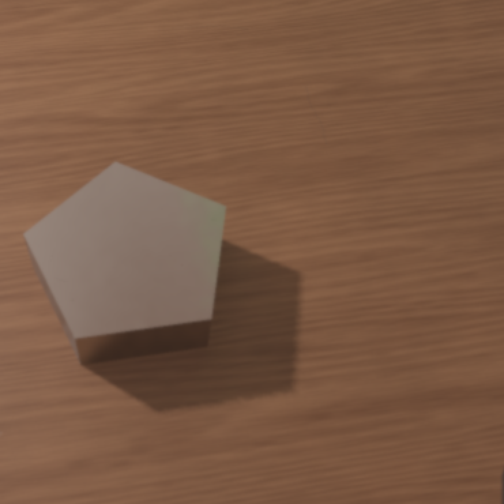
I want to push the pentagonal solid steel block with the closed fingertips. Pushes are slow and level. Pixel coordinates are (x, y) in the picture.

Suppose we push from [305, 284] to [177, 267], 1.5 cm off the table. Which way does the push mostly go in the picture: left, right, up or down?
left

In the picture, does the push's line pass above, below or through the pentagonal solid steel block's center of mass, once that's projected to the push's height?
Through it

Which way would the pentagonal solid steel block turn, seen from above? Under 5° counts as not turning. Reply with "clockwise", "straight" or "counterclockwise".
straight
